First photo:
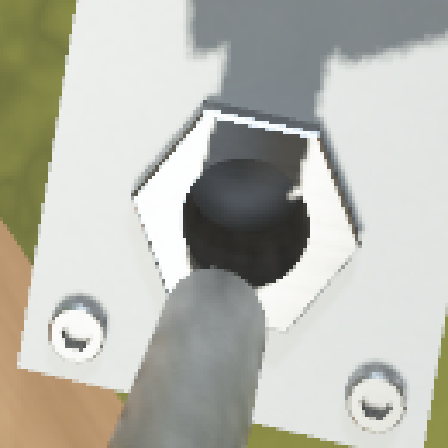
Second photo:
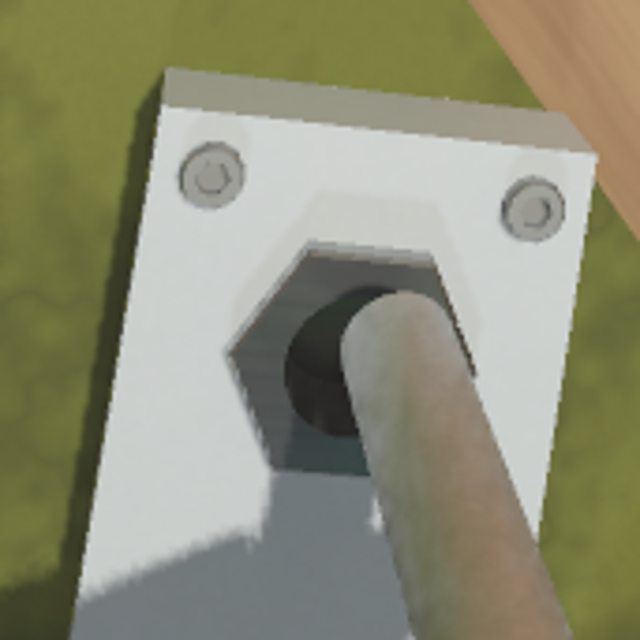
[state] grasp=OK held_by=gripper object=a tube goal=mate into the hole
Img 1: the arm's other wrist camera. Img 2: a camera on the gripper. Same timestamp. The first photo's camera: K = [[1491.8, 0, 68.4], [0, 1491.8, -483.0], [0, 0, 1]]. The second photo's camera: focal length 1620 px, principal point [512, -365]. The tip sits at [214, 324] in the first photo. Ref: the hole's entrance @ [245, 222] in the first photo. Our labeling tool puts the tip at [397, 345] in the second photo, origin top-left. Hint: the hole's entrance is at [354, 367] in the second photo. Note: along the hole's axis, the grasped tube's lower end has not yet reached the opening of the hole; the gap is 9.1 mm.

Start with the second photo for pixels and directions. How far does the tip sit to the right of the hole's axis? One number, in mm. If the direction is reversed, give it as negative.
4.0

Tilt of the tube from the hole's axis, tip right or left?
left

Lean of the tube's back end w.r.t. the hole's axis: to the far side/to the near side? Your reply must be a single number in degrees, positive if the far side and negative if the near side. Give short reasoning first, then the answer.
If it were straight, the tube would be seen about 24° from end-on
It's seen about 34° from end-on
Its back end leans 34 - 24 = 10° to the far side, so its tip points to the near side
=> 10

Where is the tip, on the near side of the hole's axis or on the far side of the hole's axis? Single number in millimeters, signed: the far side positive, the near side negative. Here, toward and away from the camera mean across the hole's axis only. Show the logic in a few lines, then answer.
The second photo: tip at [397, 345], hole at [354, 367]
The first photo: tip at [214, 324], hole at [245, 222]
Let g be the gap along the axis, d the offset away from the second photo's camera, and s the offset to the right in the second photo
s ≈ 4.0 mm
In the second photo it looks -0.8 mm out along the axis: 0.4 g + 0.91 d - 0.03 s = -0.8
In the first photo it looks 8.8 mm out along the axis: 0.41 g - 0.88 d + 0.22 s = 8.8
Solving: g = 9.1 mm, d = -4.8 mm
=> -4.8
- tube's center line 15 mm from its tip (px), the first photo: [197, 384]
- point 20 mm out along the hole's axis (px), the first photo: [244, 328]
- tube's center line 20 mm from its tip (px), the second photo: [447, 499]
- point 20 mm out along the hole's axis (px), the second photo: [377, 475]
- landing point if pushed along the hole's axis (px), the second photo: [385, 304]
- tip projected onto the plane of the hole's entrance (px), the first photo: [216, 276]

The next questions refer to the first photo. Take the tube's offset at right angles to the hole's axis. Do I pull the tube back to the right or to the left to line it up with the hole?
right
